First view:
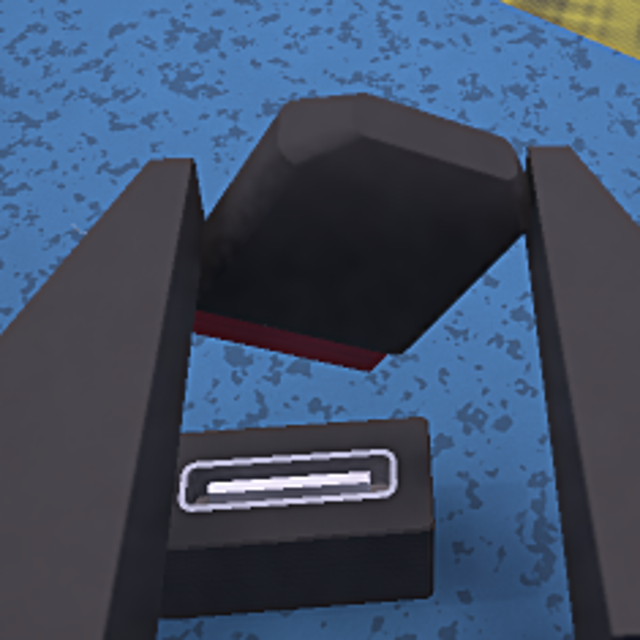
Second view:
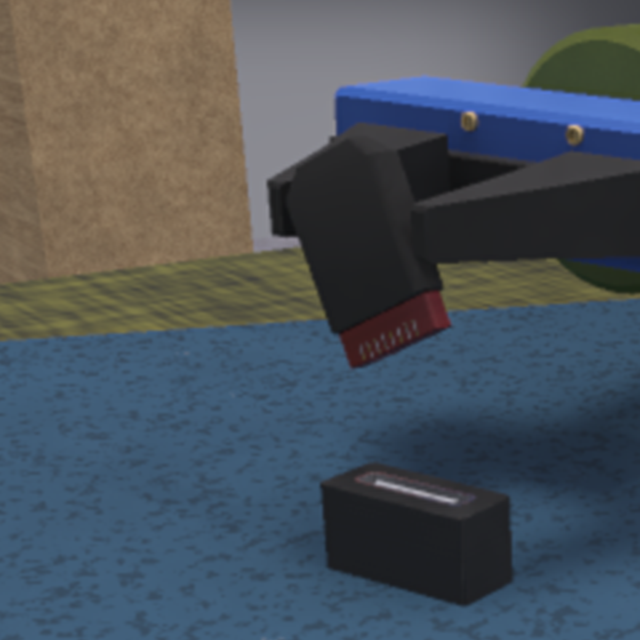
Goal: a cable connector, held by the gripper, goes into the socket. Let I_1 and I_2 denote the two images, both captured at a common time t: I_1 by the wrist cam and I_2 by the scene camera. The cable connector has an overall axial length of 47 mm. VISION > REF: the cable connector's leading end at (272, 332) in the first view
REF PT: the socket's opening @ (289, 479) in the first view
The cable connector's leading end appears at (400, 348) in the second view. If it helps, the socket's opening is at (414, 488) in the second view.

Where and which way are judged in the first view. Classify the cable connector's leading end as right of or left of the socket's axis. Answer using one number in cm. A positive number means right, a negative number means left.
0.03
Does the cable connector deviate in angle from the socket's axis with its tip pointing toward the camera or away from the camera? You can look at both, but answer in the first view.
away
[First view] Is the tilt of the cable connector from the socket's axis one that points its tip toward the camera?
no
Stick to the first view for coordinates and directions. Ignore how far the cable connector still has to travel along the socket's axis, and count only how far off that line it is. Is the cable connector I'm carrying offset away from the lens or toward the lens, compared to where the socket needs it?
It's offset away from the lens.
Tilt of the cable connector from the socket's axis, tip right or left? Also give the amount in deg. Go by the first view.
left, 26°
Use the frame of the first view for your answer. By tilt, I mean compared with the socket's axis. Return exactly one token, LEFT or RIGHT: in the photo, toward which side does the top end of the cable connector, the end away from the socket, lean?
RIGHT
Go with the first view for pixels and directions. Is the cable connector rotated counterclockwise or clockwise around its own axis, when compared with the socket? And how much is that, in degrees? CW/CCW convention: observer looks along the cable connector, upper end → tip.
clockwise, 1°
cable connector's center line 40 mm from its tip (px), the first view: (407, 172)
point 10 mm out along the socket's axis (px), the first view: (284, 444)
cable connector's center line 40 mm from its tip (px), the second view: (342, 183)
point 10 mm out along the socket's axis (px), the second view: (412, 449)
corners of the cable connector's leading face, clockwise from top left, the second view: (348, 370), (437, 328), (454, 326), (366, 367)
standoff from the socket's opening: 3.51 cm
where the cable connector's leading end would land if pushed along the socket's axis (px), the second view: (409, 490)
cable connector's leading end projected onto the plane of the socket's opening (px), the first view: (290, 468)
